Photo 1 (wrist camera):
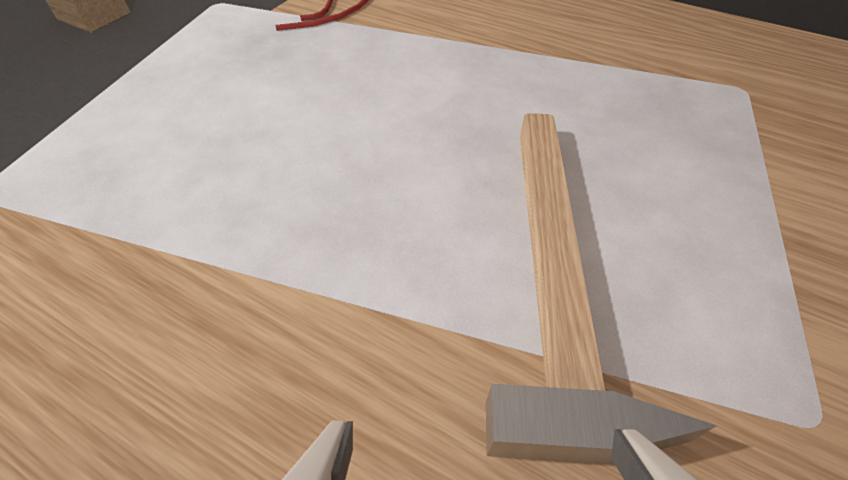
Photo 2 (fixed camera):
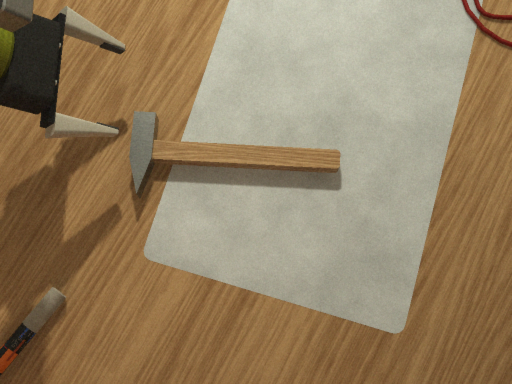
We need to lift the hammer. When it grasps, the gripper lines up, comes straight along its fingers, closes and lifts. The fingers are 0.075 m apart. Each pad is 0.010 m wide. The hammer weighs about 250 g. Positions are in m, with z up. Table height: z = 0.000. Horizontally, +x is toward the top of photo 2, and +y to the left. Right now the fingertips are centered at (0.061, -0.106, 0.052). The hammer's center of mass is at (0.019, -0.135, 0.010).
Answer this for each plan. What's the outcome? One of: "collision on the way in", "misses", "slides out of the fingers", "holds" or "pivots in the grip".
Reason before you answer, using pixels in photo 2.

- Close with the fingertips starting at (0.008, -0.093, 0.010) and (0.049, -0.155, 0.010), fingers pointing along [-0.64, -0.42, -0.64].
Open fingertips: (111, 160) and (178, 119)
Their height above the table: 0.010 m
Way in: clear.
The fingers overlap it by 0.022 m from their tips.
Width at the pads: 0.036 m
Once gripped, the pads press on it head-on.
Weight: about 250 g
Center of mass: (156, 148)
The pads can hold that.
Answer: holds
